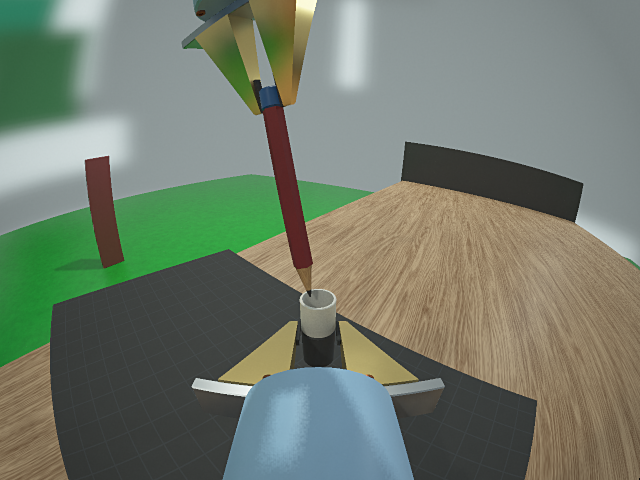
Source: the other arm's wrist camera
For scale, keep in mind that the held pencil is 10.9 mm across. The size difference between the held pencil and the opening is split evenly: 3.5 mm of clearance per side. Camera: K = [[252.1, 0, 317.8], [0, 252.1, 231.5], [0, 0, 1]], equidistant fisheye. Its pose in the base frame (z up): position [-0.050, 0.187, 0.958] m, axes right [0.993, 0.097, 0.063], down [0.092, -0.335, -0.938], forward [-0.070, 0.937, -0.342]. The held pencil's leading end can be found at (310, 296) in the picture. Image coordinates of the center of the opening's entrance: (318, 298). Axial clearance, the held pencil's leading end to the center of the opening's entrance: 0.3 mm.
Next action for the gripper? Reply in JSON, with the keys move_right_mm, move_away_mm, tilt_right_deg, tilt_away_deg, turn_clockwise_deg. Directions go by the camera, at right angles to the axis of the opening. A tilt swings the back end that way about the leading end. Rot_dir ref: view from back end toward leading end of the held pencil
{"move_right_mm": 4.4, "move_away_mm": -1.6, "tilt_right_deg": 10, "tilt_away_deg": -6, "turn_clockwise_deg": 0}
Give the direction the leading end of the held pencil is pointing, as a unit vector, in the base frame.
[0.25, -0.07, -0.97]
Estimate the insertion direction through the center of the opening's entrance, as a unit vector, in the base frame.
[0.07, 0.01, -1.00]
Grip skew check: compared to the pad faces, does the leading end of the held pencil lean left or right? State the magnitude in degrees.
3° right
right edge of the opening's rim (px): (333, 298)
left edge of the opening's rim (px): (302, 298)
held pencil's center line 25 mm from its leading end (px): (301, 256)
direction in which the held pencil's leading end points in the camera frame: [0.18, 0.95, 0.25]
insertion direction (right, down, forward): [0.01, 0.94, 0.34]
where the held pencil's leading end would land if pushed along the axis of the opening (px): (310, 296)
